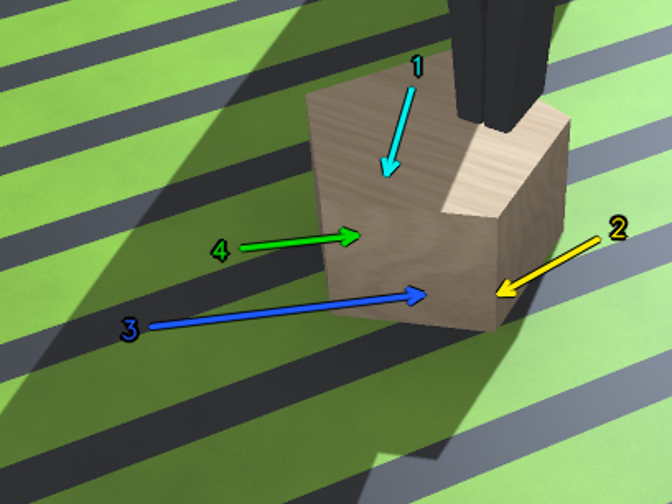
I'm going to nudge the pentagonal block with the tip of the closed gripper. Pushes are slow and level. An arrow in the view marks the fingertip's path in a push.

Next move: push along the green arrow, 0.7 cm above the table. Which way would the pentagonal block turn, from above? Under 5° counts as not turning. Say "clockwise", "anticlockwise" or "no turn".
no turn

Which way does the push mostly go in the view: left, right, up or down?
right

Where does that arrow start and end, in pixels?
From [242, 248] to [356, 235]
